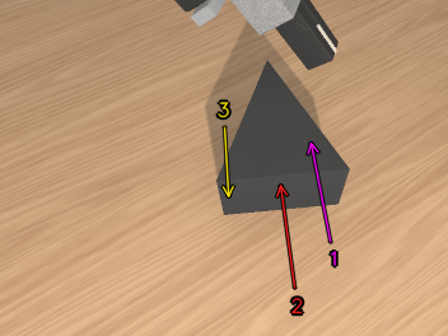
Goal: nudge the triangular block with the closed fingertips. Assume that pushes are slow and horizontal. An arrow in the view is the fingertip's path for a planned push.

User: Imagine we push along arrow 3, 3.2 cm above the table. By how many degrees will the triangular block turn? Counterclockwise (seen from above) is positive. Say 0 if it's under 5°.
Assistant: 15

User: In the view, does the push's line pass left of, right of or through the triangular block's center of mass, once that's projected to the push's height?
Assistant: Left of it

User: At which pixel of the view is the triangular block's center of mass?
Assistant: [276, 152]

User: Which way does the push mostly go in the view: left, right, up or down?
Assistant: down
